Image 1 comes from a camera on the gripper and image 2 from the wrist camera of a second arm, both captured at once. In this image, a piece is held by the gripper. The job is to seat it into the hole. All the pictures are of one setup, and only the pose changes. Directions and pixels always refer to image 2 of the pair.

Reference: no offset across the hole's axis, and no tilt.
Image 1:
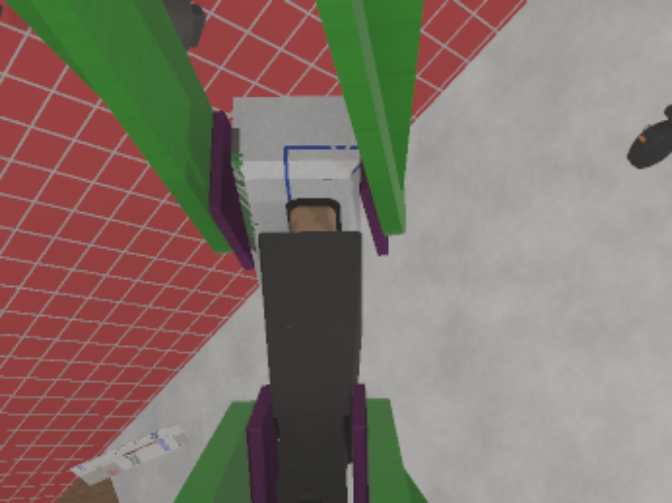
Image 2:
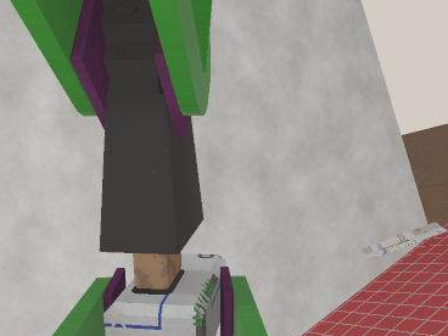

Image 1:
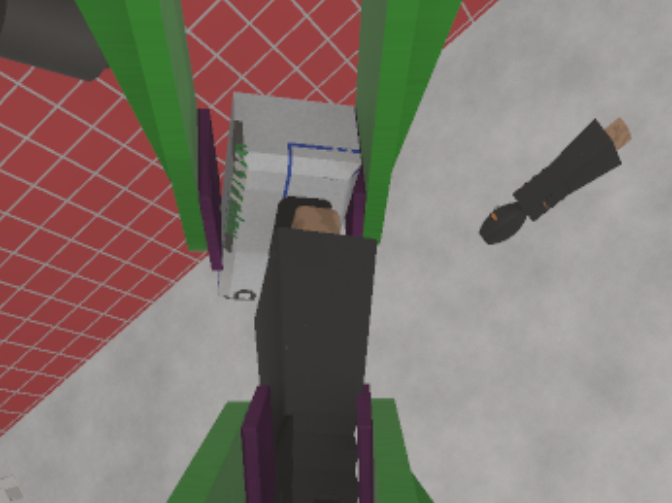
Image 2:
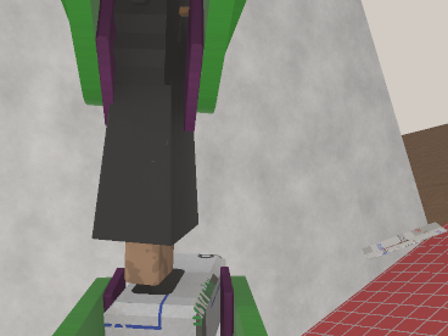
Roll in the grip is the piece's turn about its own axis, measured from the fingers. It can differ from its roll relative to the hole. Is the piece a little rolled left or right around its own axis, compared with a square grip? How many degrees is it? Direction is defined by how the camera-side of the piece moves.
left, 13 deg

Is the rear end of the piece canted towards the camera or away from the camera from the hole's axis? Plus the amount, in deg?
away, 5 deg

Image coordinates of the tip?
(150, 275)

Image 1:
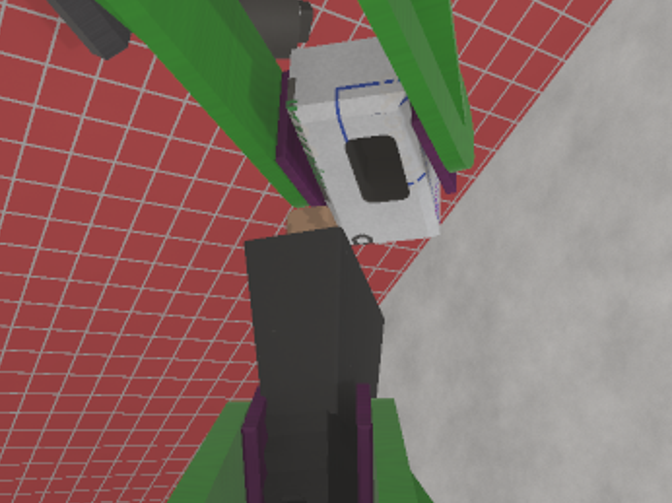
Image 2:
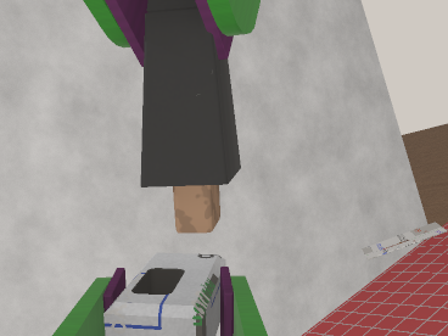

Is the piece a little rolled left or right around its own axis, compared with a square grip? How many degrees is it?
right, 14 deg

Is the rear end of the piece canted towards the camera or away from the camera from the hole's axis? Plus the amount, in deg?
away, 3 deg

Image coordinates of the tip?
(199, 225)
